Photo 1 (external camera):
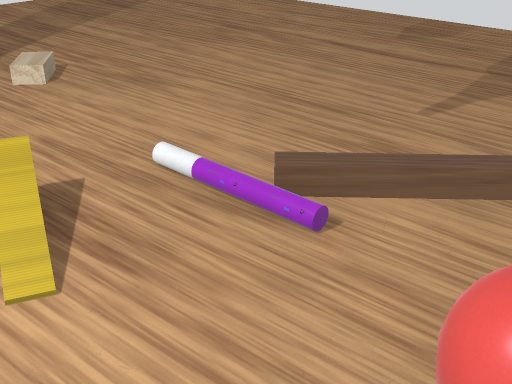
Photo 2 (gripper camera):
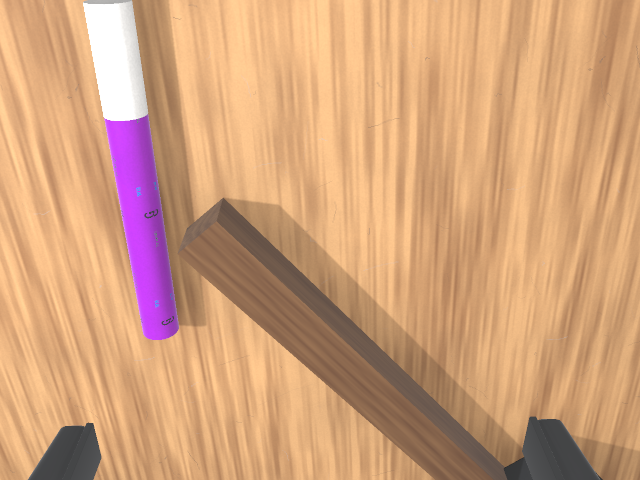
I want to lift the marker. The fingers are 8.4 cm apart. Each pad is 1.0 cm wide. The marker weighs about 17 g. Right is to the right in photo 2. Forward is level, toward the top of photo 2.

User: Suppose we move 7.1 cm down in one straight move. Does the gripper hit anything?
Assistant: No.

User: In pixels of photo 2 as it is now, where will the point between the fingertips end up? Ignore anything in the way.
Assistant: [310, 255]

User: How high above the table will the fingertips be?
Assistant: 7.6 cm
